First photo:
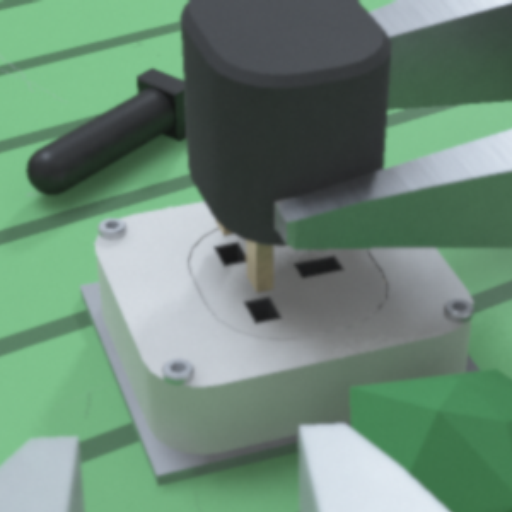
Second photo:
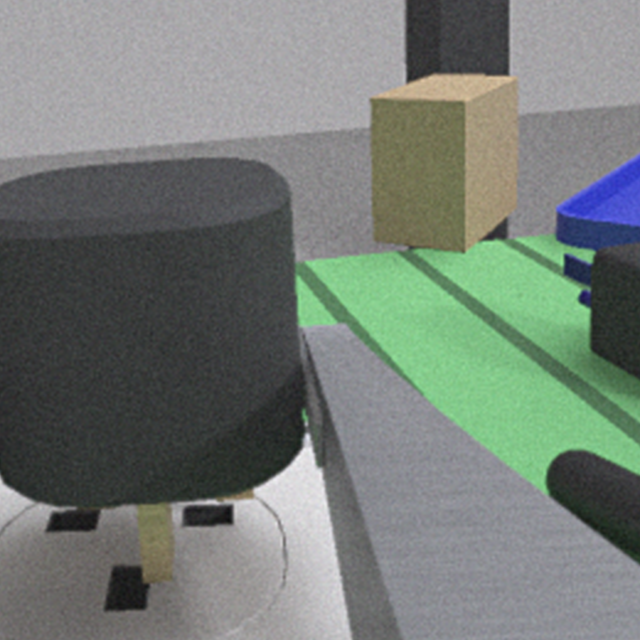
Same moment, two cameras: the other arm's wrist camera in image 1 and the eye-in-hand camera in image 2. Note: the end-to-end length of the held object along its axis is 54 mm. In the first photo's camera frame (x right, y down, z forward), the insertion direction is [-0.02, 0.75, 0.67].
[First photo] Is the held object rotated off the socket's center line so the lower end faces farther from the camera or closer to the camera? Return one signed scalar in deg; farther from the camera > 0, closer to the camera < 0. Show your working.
Lower end at (283, 247)
50 mm back along its center line: (284, 41)
If it were straight, that would be at (285, 38)
The difference has a component of 2.4 px closer to the camera
At about 2.32 px/mm, that's 2.4 / 2.32 = 1.0 mm
Its tail end leans asin(1.0 / 50) = 1° that way, so its lower end points farther from the camera
=> 1

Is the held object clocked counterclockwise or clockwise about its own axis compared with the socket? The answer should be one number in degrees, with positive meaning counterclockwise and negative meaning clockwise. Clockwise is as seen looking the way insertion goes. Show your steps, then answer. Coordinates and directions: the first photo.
Across its lower end, its midline runs from (235, 257) to (331, 237)
Matched to the socket, that would run from (234, 257) to (332, 237)
So it's rolled about 1° counterclockwise
=> 1

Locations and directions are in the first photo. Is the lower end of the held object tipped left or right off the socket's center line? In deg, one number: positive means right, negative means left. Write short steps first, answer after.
Lower end at (283, 247)
50 mm back along its center line: (284, 41)
If it were straight, that would be at (285, 38)
The difference has a component of 0.3 px left
At about 5.05 px/mm, that's 0.3 / 5.05 = 0.1 mm
Its tail end leans asin(0.1 / 50) = 0° that way
=> 0

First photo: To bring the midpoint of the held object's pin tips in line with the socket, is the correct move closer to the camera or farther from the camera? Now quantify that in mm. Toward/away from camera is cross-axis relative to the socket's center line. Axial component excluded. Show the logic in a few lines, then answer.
The first photo: lower end at (283, 247), socket at (287, 273)
The second photo: lower end at (163, 535), socket at (134, 554)
Let g be the gap along the axis, d the offset away from the first photo's camera, and s the offset to the right in the first photo
s ≈ -0.7 mm
In the first photo it looks 5.7 mm out along the axis: 0.81 g + 0.58 d = 5.7
In the second photo it looks 4.5 mm across the axis (right is positive): 0.88 d - 0.48 s = 4.5
Solving: g = 3.6 mm, d = 4.7 mm
=> Closer, 4.7 mm
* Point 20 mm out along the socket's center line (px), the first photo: (287, 196)
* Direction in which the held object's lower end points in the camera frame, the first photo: [-0.02, 0.73, 0.68]
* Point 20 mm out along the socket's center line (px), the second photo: (124, 434)
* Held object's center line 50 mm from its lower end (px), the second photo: (133, 215)
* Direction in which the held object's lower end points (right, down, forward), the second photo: [0.07, 0.98, 0.18]
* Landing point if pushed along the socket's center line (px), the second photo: (164, 557)
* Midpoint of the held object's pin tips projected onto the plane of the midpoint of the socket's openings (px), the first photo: (283, 260)

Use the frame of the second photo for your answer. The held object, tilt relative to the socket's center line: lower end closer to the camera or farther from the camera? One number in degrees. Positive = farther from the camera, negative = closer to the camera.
-1

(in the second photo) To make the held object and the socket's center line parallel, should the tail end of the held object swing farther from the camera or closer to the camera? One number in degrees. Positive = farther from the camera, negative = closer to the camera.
-1
